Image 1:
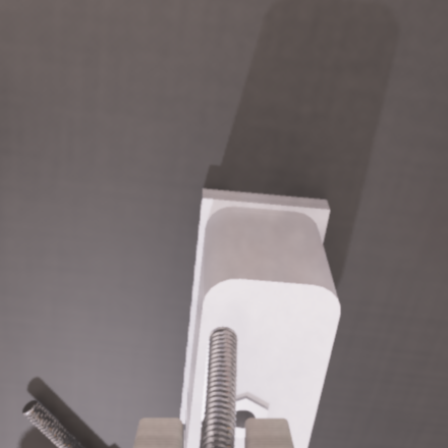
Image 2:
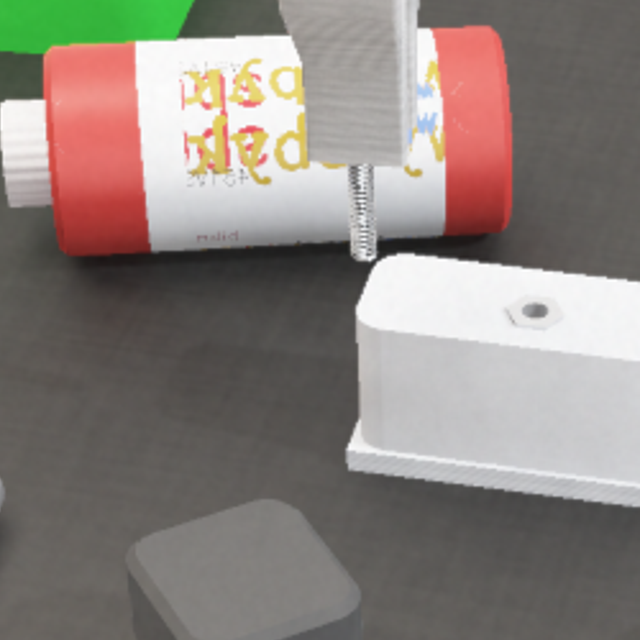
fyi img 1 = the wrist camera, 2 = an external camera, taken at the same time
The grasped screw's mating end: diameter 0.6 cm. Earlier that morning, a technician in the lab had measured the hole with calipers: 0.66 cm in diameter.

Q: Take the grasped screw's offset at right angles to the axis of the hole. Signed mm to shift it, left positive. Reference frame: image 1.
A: -4 mm
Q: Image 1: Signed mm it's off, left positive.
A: 4 mm
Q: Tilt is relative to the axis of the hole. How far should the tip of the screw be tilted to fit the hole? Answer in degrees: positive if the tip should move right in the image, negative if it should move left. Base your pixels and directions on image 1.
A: -3°
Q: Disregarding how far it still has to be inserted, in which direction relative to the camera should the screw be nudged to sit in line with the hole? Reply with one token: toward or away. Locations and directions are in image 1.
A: away
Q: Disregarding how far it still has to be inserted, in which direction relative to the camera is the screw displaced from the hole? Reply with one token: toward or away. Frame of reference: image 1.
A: toward
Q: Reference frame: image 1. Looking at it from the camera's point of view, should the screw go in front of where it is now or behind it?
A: behind
